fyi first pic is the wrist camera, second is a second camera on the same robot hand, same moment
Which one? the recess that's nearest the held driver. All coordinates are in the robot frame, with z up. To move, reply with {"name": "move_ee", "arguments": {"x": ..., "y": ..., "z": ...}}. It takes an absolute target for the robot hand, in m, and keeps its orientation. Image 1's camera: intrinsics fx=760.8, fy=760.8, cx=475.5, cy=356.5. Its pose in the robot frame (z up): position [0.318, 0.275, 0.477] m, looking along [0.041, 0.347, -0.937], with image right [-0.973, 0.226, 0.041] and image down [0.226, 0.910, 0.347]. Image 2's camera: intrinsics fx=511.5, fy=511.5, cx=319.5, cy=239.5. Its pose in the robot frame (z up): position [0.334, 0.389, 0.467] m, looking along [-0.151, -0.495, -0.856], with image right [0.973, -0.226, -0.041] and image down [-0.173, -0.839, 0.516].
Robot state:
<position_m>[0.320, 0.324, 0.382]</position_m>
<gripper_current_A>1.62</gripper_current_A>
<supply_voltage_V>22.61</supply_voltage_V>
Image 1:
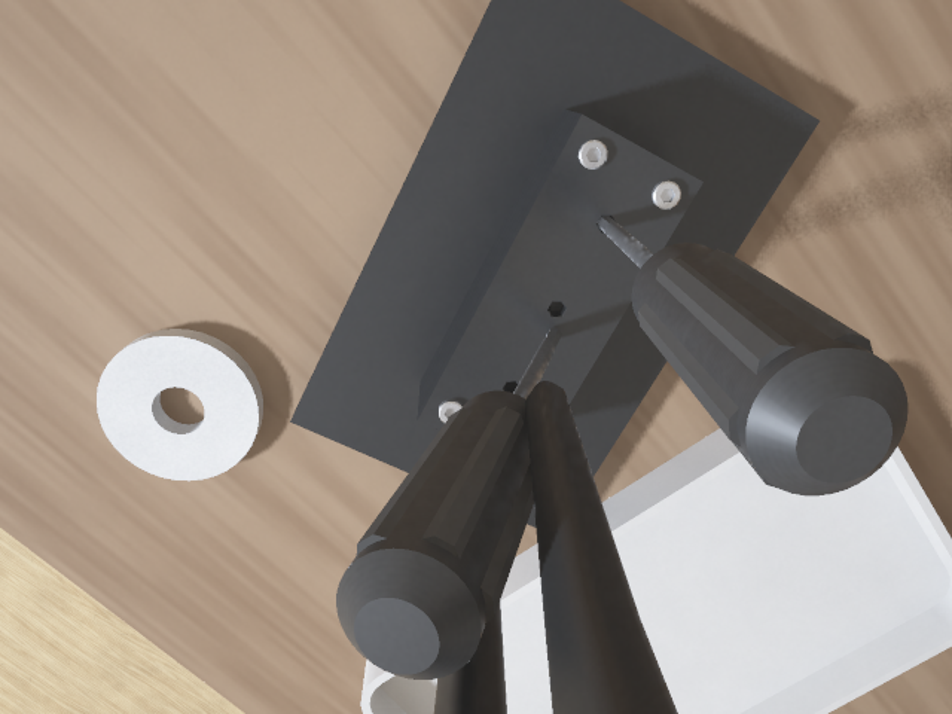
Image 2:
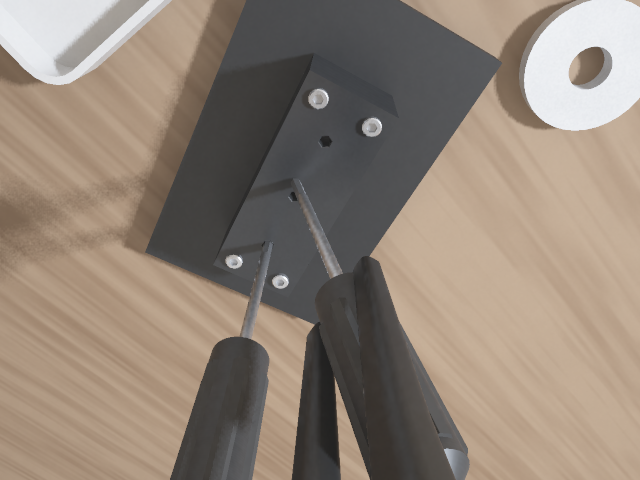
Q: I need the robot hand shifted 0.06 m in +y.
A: {"name": "move_ee", "arguments": {"x": 0.320, "y": 0.384, "z": 0.382}}

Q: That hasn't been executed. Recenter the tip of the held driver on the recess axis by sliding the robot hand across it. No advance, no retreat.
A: {"name": "move_ee", "arguments": {"x": 0.319, "y": 0.319, "z": 0.382}}
